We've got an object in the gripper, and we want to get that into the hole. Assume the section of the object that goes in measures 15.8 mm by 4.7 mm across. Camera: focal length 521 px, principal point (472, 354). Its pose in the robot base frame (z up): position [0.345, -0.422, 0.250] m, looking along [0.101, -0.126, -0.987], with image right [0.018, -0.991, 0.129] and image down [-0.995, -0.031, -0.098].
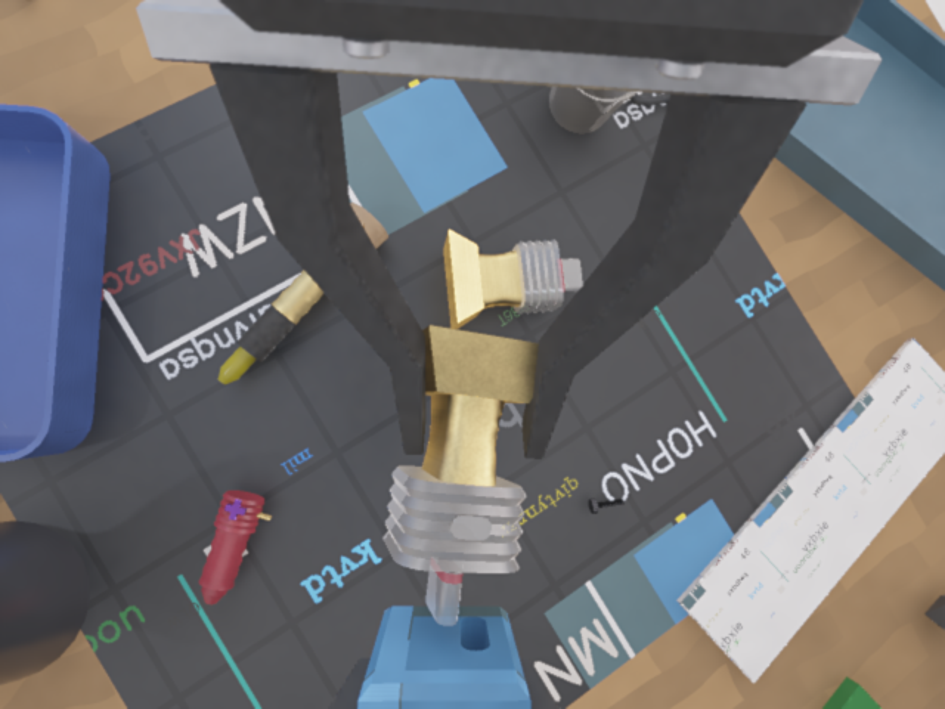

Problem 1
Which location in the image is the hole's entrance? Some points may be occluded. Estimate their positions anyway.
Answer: (474, 632)
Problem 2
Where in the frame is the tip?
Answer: (440, 612)
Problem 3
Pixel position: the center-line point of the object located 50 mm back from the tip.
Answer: (466, 397)
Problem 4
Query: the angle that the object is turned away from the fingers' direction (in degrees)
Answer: 51°
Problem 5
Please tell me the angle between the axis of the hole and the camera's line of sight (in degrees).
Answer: 67°
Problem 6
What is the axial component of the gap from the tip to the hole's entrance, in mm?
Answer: 4.4 mm
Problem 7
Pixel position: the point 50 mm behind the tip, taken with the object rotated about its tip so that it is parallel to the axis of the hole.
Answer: (445, 395)
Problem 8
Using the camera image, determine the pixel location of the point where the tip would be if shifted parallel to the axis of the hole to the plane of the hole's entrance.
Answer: (440, 632)
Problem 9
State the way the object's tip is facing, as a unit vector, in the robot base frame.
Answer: [-0.99, 0.10, 0.01]
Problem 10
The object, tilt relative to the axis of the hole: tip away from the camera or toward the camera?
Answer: toward
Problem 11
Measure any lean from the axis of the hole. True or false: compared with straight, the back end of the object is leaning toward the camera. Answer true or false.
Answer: false
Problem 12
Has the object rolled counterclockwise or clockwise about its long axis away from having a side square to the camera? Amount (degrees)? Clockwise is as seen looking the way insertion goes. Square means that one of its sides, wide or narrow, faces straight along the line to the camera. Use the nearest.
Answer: counterclockwise, 16°
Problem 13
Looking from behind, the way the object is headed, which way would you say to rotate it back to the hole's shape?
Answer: Clockwise.
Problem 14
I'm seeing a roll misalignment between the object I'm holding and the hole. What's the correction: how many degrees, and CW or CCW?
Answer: 14° CW
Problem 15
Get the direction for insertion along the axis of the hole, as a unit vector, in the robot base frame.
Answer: [-1.00, 0.00, -0.02]
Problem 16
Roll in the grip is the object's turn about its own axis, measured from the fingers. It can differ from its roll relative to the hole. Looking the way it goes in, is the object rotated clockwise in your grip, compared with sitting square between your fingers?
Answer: No
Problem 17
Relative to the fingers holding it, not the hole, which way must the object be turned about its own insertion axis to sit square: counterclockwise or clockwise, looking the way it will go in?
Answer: Clockwise
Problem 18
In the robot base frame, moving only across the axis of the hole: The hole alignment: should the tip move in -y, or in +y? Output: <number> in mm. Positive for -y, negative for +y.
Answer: 7.8
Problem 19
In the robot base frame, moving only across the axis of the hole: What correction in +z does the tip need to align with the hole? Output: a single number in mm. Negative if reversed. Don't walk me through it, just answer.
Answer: 0.9
